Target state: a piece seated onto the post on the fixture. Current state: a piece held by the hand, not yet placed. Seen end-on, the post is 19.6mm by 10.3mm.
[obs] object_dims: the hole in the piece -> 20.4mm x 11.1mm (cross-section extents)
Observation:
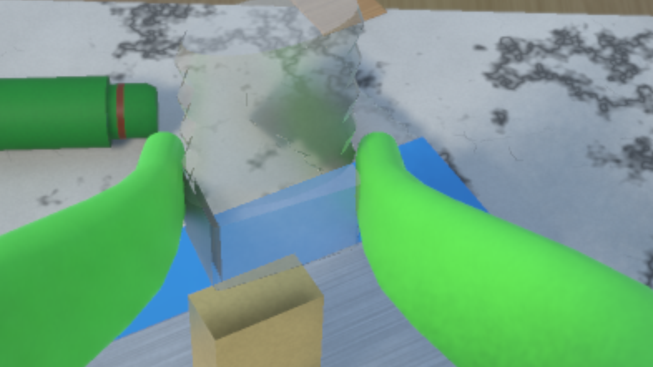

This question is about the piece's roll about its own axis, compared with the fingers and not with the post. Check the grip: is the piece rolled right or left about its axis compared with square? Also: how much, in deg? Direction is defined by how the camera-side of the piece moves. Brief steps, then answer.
Across its leading end, its midline runs from [199, 259] to [340, 216]
Square in the fingers, that would run from [194, 237] to [347, 237]
So it's rolled about 22° right
Answer: 22 deg right
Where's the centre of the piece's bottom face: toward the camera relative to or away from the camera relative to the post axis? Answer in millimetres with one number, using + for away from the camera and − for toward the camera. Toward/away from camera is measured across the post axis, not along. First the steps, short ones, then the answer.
Leading end at [271, 237], post at [255, 295]
Gap along the axis ≈ 12.6 mm
Pushed straight on, it lands at [271, 288]
Its miss has a component of 6.8 px away from the camera
Scale that way ≈ 4.8 px/mm
Offset = 6.8 / 4.8 = 1.4 mm
Answer: 1.4
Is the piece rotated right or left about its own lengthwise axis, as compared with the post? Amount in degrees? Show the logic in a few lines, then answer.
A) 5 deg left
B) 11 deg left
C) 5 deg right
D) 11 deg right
Across its leading end, its midline runs from [199, 259] to [340, 216]
Matched to the post, that would run from [201, 264] to [337, 211]
So it's rolled about 5° left
Answer: A
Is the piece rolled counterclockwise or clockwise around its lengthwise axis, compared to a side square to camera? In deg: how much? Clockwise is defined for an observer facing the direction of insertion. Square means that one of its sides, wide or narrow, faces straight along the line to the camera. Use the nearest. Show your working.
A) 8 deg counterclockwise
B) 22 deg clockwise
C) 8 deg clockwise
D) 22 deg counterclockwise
Across its leading end, its midline runs from [199, 259] to [340, 216]
Square to the camera, that would run from [194, 237] to [347, 237]
So it's rolled about 22° counterclockwise
Answer: D
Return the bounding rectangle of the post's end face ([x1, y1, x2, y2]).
[187, 253, 324, 340]
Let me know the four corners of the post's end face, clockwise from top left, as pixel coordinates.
[187, 295], [294, 253], [324, 295], [215, 340]
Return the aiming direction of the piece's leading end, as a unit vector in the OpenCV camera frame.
[0.00, 0.70, 0.72]
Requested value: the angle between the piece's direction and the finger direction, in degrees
61
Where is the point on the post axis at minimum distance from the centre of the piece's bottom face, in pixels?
[255, 244]
